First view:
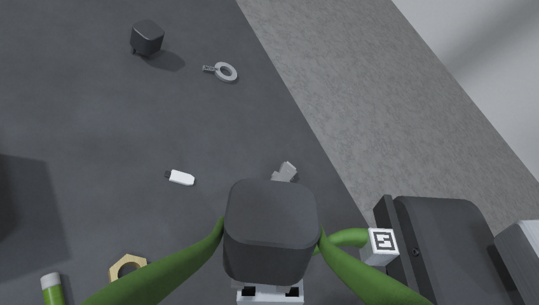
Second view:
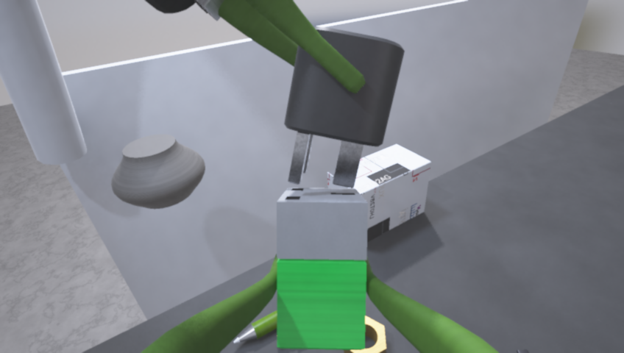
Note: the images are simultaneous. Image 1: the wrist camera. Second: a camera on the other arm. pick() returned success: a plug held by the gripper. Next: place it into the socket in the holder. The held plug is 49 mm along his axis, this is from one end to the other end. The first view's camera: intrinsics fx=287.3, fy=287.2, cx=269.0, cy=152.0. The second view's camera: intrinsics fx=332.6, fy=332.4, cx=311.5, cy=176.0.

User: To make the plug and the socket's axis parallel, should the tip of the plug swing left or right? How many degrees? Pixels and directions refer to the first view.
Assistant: right, 6°
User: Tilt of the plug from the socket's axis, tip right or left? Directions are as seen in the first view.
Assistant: left
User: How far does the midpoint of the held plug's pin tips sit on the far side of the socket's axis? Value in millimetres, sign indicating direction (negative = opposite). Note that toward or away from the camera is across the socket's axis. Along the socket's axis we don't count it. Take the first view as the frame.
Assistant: 0
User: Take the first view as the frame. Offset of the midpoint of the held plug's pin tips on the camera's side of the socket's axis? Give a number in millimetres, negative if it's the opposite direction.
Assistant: 0
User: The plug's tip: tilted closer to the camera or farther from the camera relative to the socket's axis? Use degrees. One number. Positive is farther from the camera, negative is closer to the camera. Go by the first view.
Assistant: -11
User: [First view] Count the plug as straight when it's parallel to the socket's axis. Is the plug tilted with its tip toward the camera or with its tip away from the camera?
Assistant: It's tilted 11° with its tip toward the camera.
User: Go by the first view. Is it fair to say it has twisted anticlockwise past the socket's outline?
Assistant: No
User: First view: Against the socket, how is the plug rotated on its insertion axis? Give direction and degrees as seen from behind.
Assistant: Clockwise 2°
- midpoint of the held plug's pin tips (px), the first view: (261, 268)
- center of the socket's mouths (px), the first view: (270, 271)
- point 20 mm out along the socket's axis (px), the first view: (271, 258)
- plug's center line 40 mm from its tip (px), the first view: (270, 221)
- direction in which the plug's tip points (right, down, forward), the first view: [-0.12, 0.76, 0.64]
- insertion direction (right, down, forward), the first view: [-0.02, 0.63, 0.78]
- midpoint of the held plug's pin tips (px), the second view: (323, 181)
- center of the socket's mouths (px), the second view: (321, 193)
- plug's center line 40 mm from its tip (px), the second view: (345, 71)
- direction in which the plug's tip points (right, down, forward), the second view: [-0.19, 0.96, 0.19]
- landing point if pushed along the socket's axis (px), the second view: (323, 191)
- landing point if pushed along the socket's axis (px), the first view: (261, 270)
